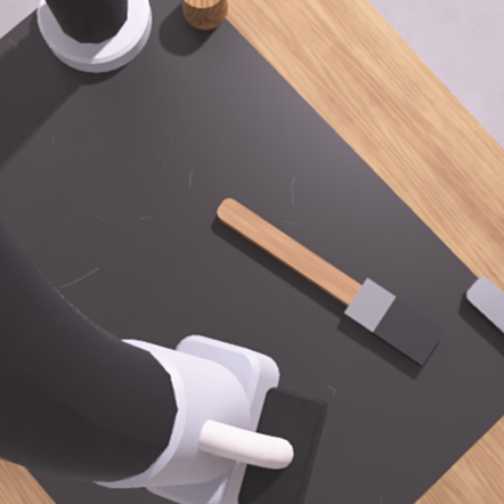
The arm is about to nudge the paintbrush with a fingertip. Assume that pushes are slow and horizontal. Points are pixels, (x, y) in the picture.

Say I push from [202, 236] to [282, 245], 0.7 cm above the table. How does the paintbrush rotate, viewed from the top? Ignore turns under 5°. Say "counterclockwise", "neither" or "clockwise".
clockwise
